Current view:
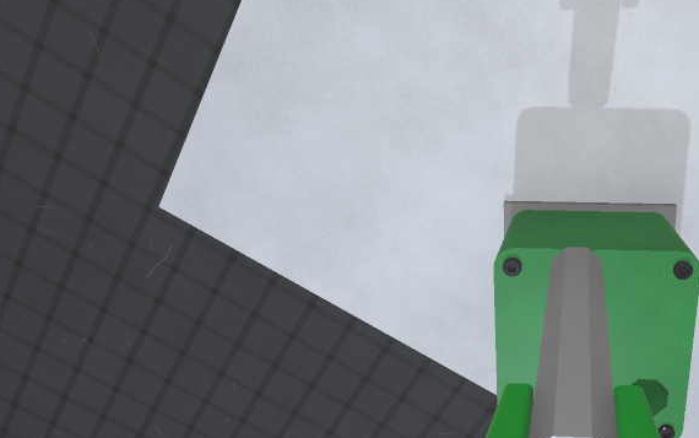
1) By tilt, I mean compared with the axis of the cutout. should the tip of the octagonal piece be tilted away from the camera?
yes
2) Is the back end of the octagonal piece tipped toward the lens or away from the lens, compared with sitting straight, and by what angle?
Away from the lens, 7.1°
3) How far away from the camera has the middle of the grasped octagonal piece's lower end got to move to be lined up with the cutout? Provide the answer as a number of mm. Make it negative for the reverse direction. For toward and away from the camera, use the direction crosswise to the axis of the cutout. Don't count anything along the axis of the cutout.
+50.5
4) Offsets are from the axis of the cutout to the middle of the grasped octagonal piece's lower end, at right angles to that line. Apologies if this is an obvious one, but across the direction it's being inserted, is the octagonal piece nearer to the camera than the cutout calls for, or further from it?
nearer
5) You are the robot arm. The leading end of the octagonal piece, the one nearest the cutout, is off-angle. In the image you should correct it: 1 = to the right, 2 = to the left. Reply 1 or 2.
2
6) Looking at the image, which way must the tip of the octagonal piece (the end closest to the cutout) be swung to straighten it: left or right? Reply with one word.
left
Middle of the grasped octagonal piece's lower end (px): (576, 269)
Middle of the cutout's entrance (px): (645, 398)
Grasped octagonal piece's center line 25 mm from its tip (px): (575, 324)
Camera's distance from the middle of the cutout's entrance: 15.8 cm
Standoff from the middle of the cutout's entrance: 9.6 mm
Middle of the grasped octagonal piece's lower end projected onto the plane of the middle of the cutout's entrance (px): (575, 257)
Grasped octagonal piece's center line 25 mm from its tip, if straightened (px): (579, 311)
